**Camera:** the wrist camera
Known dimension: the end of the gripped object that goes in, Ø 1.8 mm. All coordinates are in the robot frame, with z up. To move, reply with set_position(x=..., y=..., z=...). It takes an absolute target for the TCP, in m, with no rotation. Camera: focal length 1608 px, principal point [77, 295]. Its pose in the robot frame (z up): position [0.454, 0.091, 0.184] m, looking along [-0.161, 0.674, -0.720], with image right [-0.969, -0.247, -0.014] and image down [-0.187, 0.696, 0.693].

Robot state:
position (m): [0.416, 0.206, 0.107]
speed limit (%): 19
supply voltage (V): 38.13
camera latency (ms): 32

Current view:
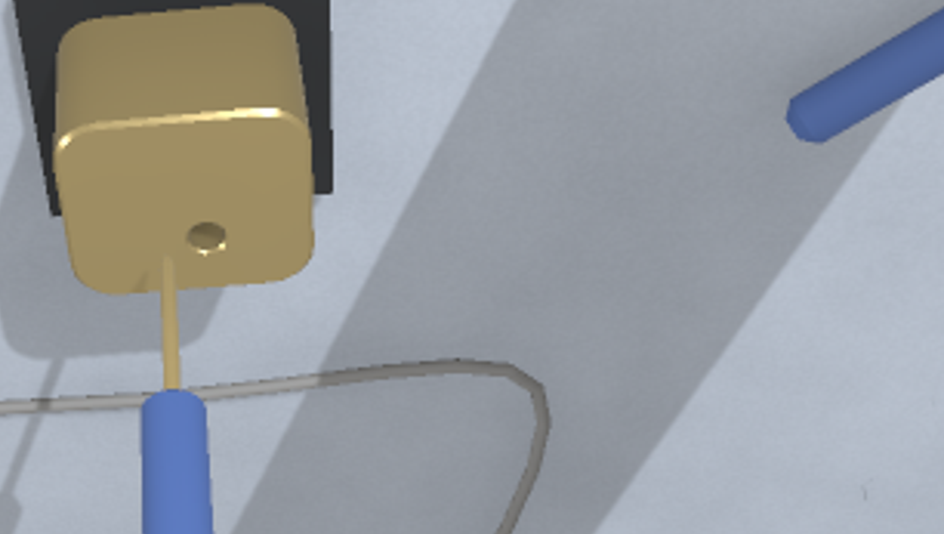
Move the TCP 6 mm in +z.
set_position(x=0.416, y=0.206, z=0.113)

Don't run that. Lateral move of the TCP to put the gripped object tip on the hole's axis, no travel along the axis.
set_position(x=0.411, y=0.207, z=0.107)
